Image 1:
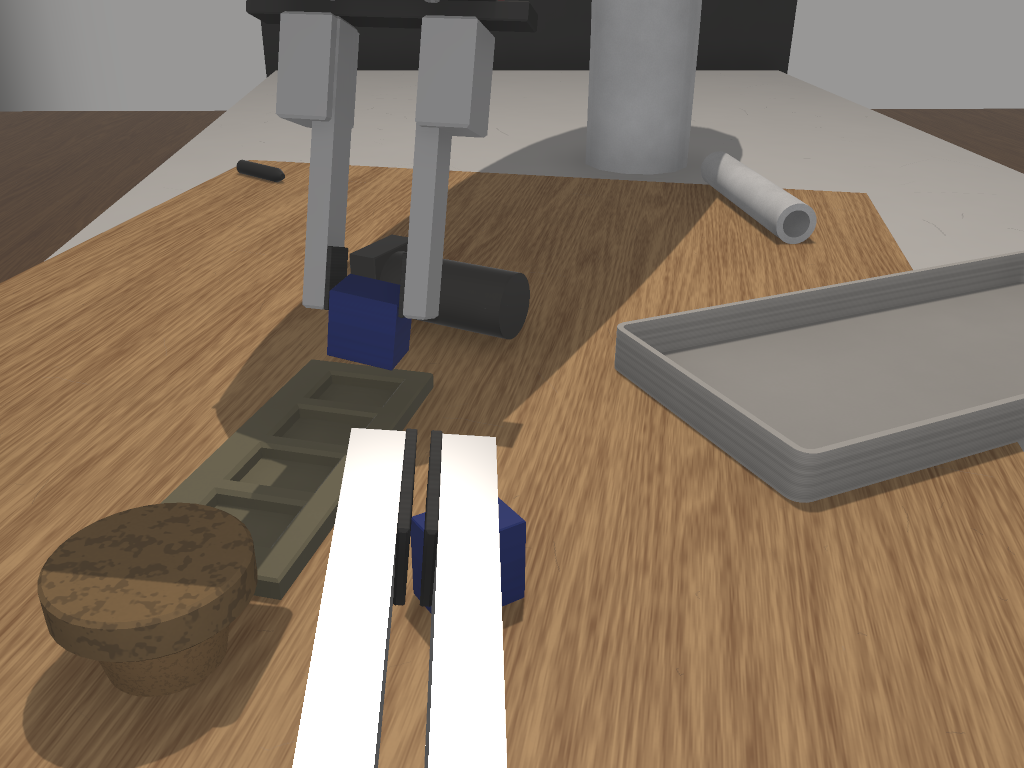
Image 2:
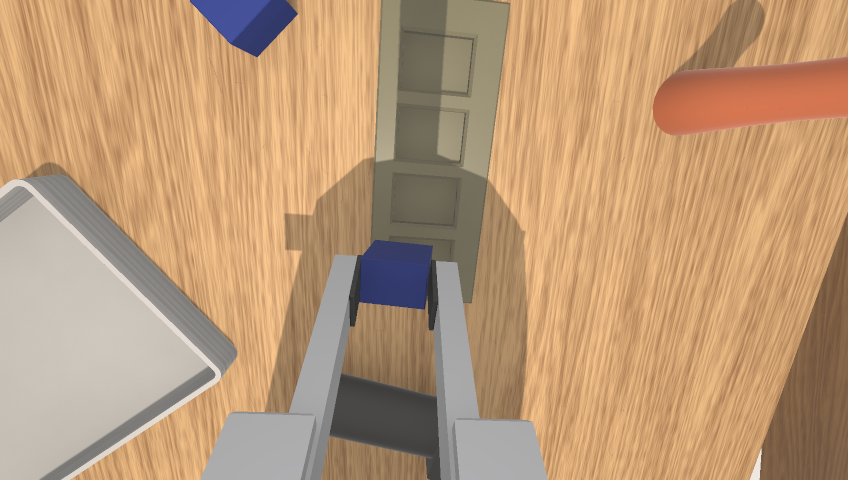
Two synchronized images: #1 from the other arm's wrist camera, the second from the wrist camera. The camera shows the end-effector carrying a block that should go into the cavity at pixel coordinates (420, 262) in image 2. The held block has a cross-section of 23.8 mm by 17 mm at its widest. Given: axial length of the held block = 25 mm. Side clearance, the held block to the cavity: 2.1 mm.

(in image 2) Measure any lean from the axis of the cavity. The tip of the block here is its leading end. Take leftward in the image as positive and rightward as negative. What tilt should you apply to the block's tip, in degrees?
7°
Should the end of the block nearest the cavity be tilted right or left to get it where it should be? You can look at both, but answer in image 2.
left
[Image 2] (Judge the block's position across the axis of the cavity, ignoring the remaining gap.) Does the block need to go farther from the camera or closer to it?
Farther from the camera, by 6.6 mm.
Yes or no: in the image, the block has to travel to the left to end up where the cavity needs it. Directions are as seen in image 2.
No
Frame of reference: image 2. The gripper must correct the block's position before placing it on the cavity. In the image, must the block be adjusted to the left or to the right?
To the right
